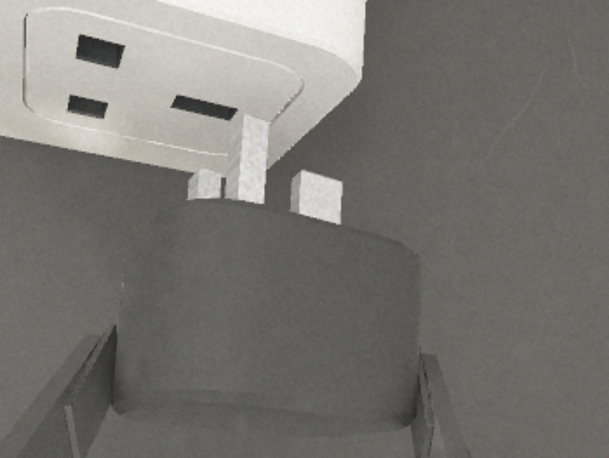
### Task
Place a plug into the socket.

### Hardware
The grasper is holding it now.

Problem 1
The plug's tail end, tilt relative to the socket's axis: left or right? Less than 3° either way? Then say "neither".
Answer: neither

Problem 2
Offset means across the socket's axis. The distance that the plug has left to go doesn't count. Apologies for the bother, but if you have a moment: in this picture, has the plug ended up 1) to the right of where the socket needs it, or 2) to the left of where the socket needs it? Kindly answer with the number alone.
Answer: 1

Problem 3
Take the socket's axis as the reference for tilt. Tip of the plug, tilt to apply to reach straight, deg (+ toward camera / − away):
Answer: 7°

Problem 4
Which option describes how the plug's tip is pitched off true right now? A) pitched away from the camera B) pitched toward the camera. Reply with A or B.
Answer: A

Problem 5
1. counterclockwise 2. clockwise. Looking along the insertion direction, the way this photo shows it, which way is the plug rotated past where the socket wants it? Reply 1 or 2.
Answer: 2

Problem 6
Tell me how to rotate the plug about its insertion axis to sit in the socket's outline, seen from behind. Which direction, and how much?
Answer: Counterclockwise, 5 degrees

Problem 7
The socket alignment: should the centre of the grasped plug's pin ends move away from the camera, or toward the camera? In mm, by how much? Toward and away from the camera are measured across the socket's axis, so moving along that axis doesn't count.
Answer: Toward, 6.4 mm

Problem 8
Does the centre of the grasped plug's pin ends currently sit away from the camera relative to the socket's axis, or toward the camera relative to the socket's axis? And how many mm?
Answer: Away, 6.4 mm

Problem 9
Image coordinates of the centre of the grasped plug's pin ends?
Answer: (278, 166)

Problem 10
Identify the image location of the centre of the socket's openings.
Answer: (157, 97)

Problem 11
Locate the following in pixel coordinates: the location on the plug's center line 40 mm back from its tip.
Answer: (263, 394)

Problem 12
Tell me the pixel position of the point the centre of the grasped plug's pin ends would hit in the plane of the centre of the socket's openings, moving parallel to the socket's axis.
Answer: (280, 130)

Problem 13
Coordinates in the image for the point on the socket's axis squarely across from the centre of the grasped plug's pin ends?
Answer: (154, 136)

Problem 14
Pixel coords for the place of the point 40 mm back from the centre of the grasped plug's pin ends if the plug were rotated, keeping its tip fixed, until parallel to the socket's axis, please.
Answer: (266, 396)
